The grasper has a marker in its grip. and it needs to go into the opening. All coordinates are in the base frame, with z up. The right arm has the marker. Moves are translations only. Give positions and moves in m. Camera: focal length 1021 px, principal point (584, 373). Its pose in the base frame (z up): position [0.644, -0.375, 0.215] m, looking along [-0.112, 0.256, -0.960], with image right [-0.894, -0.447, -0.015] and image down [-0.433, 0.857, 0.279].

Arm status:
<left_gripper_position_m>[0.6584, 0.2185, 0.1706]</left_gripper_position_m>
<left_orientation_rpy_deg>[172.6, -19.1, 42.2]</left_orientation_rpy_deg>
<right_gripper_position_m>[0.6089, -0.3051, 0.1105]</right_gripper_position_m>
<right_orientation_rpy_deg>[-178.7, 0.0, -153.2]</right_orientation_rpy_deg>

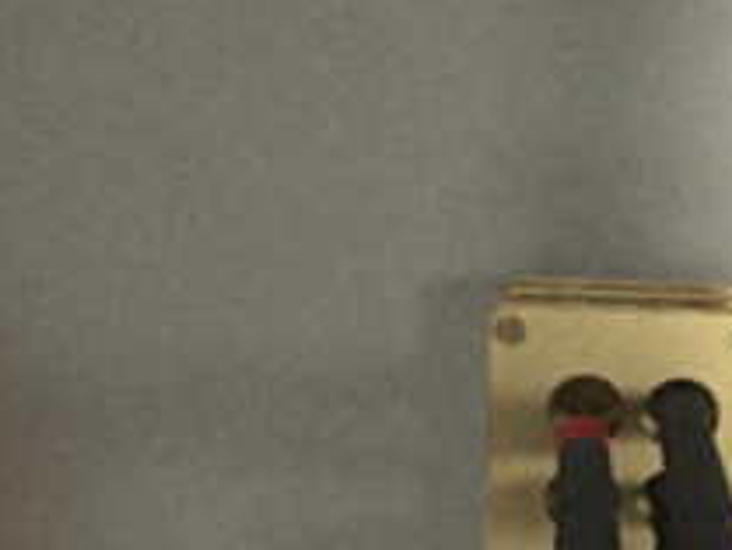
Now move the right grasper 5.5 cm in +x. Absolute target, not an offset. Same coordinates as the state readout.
[0.6639, -0.3051, 0.1105]
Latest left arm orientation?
[172.6, -19.1, 42.2]
